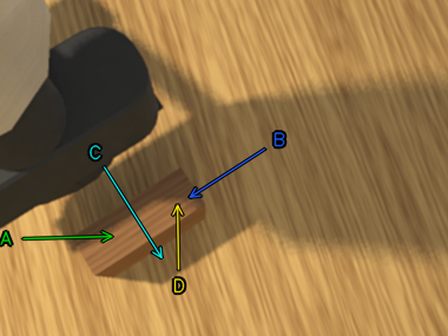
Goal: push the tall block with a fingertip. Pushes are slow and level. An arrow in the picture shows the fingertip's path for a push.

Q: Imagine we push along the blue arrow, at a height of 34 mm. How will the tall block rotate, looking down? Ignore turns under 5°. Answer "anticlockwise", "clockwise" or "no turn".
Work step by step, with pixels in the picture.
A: The push goes from [264, 149] to [190, 197].
In the picture, it goes mostly left.
The center of mass is at [144, 226].
The push's line passes through the center of mass.
Pushing left, through the center of mass, slides it with almost no turn.
Answer: no turn
